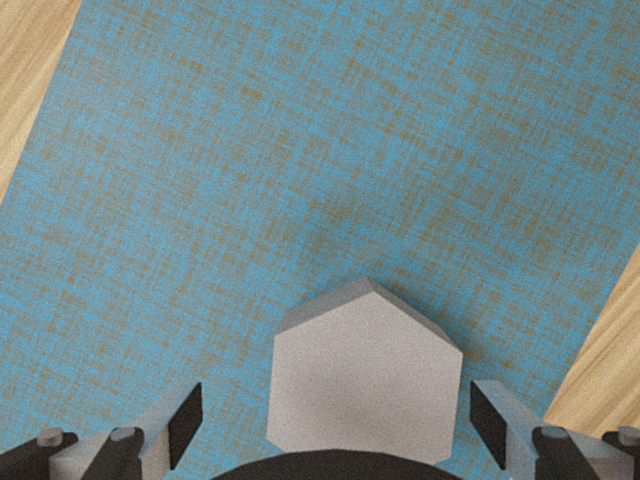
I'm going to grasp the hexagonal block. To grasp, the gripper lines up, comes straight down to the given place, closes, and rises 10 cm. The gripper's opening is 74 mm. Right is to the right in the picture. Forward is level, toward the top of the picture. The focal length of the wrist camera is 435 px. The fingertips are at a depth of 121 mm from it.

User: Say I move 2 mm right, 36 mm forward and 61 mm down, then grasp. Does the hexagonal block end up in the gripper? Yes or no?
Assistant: No

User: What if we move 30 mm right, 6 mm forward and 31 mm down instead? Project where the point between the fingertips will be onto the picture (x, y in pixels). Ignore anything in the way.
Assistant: [421, 343]

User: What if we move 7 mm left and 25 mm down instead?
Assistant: [313, 368]

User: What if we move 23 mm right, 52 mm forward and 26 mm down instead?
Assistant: [405, 211]

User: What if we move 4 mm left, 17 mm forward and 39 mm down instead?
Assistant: [323, 306]

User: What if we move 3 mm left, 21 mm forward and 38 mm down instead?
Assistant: [326, 297]

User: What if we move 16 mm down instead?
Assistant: [334, 377]

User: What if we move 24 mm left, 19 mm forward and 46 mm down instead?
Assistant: [271, 297]
